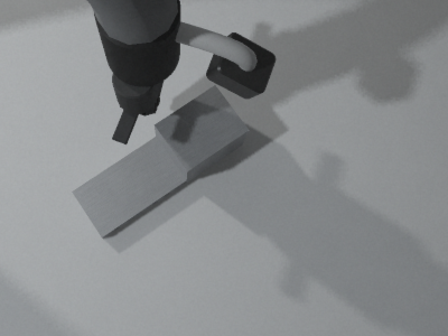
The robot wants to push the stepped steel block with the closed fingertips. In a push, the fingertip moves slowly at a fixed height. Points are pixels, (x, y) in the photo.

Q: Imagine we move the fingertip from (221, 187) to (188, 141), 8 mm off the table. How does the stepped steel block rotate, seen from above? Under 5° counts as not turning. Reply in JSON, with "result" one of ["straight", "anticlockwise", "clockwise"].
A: {"result": "anticlockwise"}
